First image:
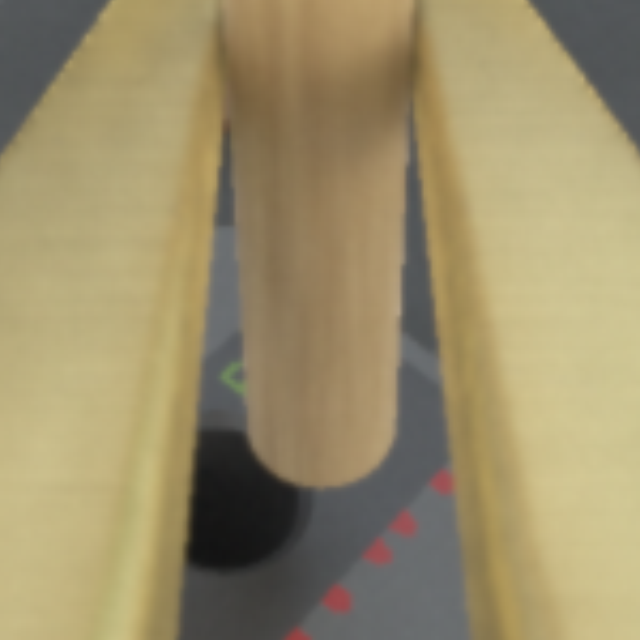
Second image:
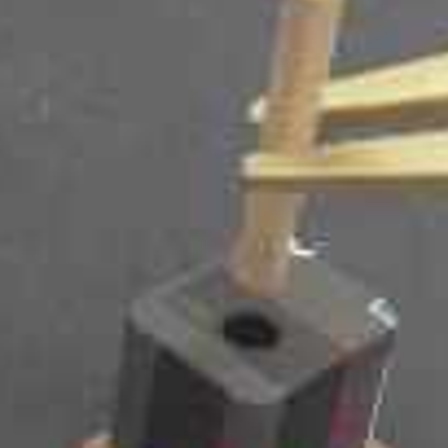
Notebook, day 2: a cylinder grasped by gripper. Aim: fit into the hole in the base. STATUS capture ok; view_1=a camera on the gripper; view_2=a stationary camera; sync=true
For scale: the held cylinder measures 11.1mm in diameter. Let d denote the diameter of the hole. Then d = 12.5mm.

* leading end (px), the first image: (321, 422)
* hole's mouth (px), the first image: (222, 489)
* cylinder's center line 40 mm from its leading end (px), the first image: (318, 41)
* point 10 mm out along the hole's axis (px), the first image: (236, 418)
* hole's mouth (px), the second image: (250, 328)
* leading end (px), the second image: (259, 274)
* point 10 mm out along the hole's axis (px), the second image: (257, 292)
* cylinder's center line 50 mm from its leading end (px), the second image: (293, 103)
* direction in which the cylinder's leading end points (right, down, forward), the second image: [-0.11, 0.73, 0.68]
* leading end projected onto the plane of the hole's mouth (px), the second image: (252, 311)
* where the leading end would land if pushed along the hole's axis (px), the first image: (302, 495)

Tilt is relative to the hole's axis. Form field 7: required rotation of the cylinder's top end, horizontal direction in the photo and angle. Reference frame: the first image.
Right, 9°

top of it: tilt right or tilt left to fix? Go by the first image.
right

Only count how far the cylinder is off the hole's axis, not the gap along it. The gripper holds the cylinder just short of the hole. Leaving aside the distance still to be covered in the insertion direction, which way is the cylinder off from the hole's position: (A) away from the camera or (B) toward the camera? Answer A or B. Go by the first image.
A
